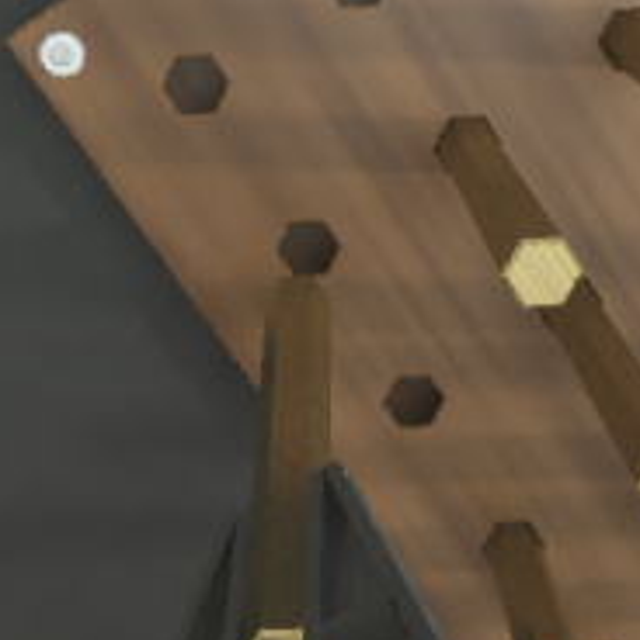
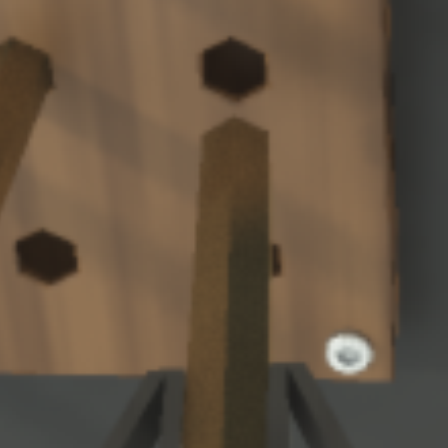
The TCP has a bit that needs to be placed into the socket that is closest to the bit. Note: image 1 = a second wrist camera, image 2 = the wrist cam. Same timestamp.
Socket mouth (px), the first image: [308, 249]
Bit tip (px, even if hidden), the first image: [298, 299]
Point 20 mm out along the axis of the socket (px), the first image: [312, 289]
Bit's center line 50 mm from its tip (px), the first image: [290, 514]
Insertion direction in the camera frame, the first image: [-0.03, -0.32, 0.95]
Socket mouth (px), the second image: [233, 72]
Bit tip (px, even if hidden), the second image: [236, 148]
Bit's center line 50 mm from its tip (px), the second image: [228, 402]
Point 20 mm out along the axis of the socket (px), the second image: [210, 166]
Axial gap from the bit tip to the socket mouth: 17.4 mm
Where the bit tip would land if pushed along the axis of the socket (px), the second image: [254, 66]
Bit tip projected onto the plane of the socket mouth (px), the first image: [295, 263]

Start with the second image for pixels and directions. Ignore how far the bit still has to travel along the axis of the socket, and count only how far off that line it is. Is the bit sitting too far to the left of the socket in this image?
No

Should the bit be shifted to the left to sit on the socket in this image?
Yes

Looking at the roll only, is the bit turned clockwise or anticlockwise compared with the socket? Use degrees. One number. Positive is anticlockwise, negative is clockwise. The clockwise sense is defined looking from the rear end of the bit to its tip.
0

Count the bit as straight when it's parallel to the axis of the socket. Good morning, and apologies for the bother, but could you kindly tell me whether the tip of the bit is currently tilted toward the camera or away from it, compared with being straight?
Away

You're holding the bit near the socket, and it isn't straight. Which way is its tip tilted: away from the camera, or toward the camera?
away

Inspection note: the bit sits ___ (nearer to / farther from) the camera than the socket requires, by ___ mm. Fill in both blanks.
Nearer to, 1.3 mm

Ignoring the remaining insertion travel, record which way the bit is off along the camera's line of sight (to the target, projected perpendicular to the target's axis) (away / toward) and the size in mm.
Toward, 1.3 mm

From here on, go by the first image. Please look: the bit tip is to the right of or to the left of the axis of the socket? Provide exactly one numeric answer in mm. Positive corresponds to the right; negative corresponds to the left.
-1.7

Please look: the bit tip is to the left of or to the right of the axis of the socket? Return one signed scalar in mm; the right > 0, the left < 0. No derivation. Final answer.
-1.7
